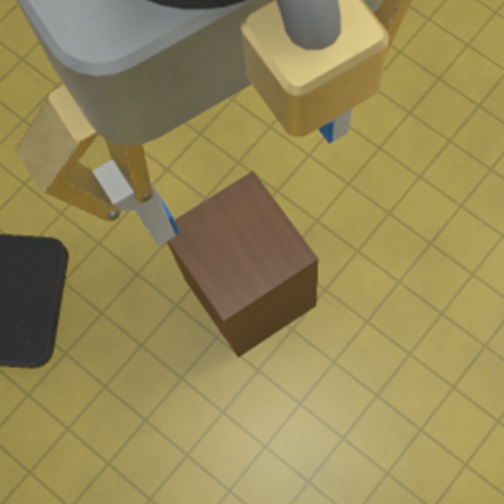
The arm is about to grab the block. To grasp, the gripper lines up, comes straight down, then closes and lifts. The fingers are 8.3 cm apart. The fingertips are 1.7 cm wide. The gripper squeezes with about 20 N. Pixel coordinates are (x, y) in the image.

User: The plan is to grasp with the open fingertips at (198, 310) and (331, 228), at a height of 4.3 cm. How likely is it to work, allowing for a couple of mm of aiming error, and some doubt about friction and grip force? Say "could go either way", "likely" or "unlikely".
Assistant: likely
